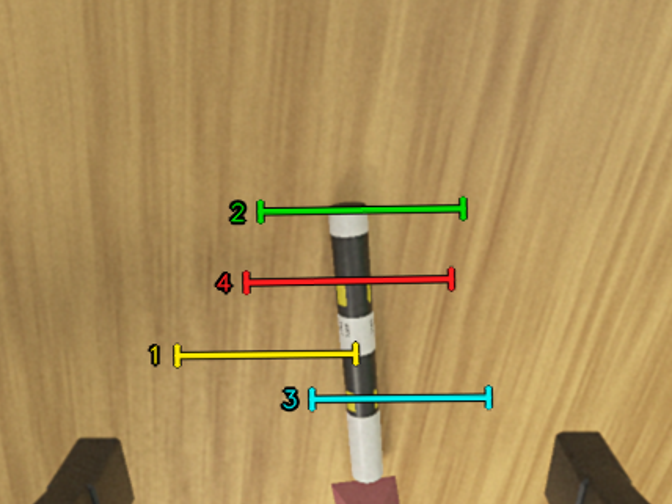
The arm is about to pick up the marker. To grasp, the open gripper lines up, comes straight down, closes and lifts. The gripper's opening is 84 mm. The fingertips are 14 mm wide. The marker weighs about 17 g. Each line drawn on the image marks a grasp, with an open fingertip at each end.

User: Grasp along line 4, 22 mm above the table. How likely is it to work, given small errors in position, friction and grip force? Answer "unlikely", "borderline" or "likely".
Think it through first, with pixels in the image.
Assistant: Open fingertips: [246, 282] and [451, 278]
Way in: clear.
Between the pads: nothing. They close 6 mm short of it.
Answer: unlikely
